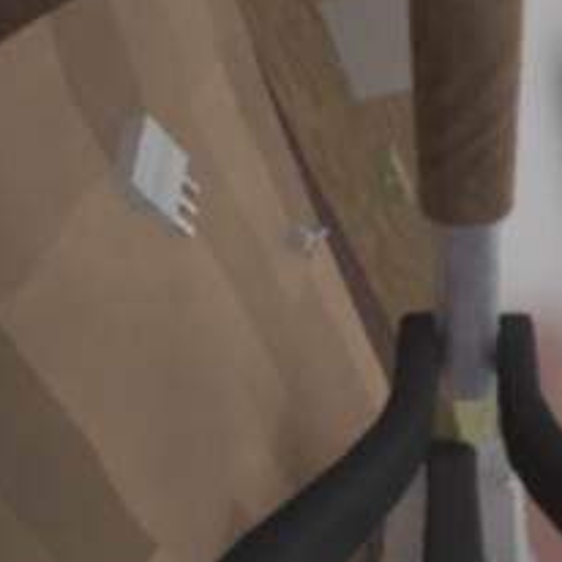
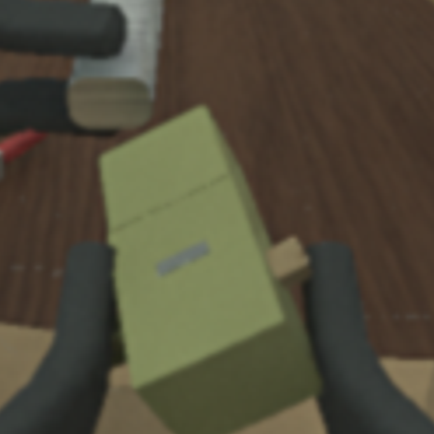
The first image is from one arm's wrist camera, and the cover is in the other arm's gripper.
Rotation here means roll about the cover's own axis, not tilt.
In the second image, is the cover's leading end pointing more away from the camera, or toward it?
away
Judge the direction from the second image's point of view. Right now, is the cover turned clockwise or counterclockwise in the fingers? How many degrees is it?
25° counterclockwise
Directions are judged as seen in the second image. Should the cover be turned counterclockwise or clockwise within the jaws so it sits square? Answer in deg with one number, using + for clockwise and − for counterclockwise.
25
